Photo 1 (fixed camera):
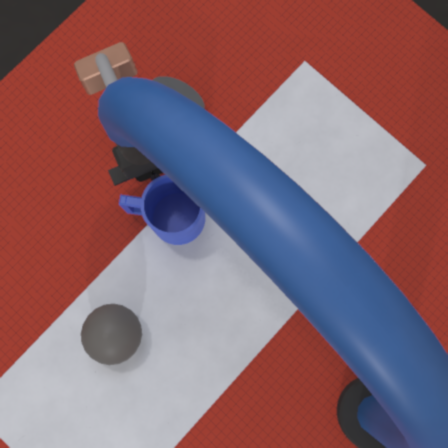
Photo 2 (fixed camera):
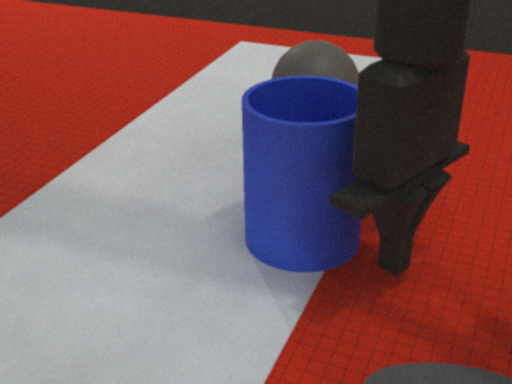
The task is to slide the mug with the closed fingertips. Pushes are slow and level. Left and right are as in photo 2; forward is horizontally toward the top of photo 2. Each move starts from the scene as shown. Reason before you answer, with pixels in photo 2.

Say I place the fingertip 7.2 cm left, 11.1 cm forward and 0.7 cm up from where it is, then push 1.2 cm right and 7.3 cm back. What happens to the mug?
Center of mass: [313, 179]
Path: [265, 166] to [286, 221]
Looking along the push, its line passes 1.7 cm right of the center of mass.
Pushing on the right turns it counterclockwise.
Answer: It slides, and turns counterclockwise by about 50° (seen from above).

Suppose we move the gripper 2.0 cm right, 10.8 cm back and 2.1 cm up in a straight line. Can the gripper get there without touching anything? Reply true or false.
Path of the gripper's tip: [393, 266] to [491, 380]
Height above the table: 0.8 cm to 2.9 cm
Nothing is in the way.
Answer: true
